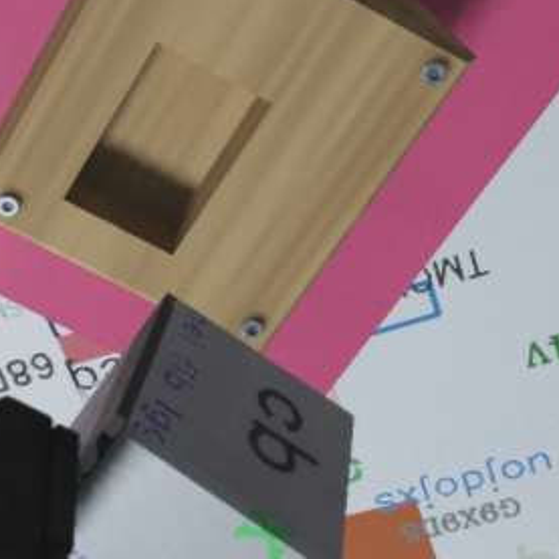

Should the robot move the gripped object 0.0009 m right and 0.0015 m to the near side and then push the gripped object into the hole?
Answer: Not yet. Tilt the gripped object's tail end 14° right, pivoting on its leading end. Then make that move, and guide it straight in.

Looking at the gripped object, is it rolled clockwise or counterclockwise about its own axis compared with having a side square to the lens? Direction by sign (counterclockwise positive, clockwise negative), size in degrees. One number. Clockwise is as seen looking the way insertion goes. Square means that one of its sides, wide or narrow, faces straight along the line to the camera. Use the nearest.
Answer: -16
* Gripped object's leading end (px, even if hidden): (178,450)
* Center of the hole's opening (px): (165,152)
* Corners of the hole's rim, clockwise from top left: (156,42), (272,104), (172,255), (62,199)
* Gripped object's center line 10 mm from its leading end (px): (157,516)
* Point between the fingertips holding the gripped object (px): (146,546)
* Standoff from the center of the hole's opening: 0.0756 m
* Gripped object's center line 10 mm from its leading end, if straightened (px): (182,519)
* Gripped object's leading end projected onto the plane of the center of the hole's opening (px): (160,161)
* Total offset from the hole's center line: 0.0017 m
